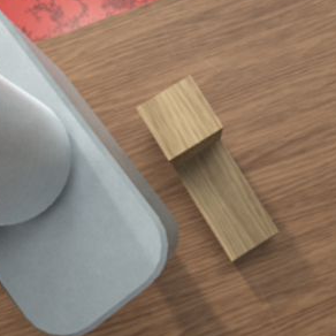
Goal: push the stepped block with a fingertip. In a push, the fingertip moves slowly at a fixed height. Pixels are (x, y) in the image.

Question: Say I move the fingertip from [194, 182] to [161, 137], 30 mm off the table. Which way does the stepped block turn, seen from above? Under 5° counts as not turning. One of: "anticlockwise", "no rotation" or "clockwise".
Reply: clockwise
